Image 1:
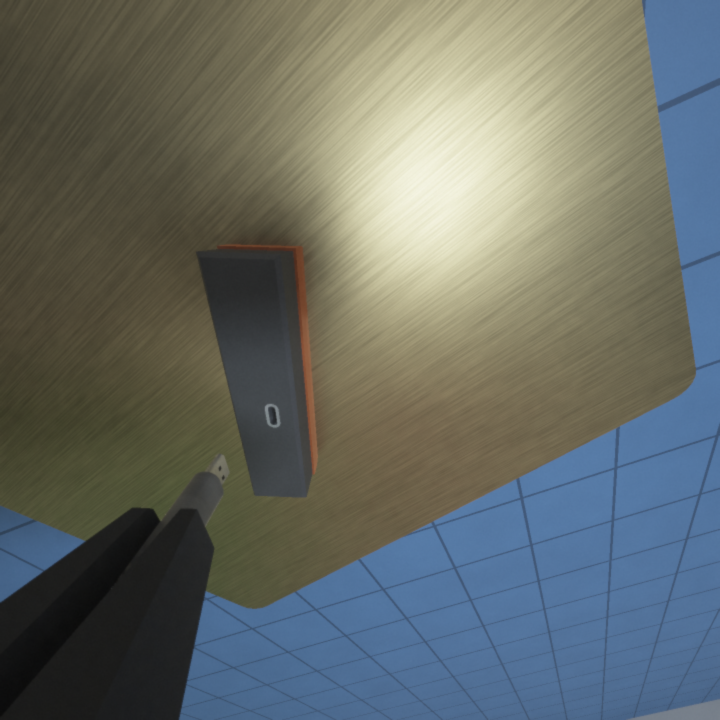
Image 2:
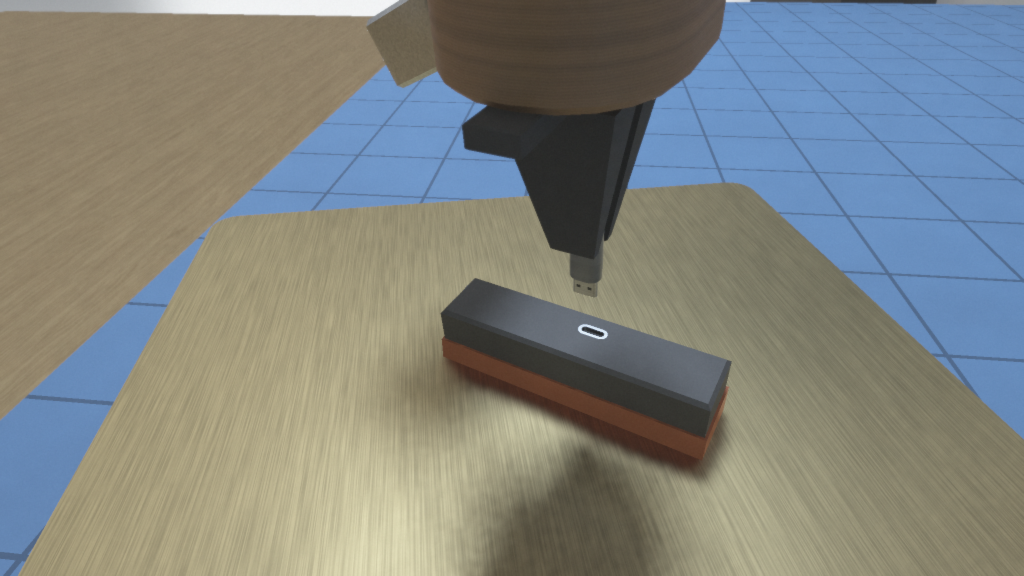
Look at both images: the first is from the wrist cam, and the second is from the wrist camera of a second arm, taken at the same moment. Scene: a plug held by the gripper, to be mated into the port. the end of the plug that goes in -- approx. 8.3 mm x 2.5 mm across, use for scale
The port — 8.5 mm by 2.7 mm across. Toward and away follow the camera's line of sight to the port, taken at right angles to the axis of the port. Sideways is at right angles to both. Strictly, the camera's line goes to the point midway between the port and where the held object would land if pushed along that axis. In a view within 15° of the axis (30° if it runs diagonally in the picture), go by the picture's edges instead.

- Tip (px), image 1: (223, 463)
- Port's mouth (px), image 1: (272, 415)
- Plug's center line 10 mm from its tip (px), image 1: (203, 494)
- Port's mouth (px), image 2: (592, 331)
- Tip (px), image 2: (585, 293)
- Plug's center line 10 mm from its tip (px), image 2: (585, 268)
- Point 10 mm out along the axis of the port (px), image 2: (593, 310)
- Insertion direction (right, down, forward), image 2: [0.06, 0.77, 0.63]
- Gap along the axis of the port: 22.5 mm
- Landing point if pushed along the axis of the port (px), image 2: (584, 343)
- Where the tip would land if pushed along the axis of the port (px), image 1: (254, 414)
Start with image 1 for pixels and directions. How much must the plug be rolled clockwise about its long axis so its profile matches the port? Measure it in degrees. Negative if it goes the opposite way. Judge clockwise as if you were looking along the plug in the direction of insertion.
2
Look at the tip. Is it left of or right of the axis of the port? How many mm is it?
Left, 5.7 mm
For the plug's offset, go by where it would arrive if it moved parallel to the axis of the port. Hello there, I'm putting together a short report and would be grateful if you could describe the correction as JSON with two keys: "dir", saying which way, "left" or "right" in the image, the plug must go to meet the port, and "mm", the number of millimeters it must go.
{"dir": "right", "mm": 5.7}
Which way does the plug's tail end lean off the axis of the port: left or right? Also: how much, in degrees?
0 degrees
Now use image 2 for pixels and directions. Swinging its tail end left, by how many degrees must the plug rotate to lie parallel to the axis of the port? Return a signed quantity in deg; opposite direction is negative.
0
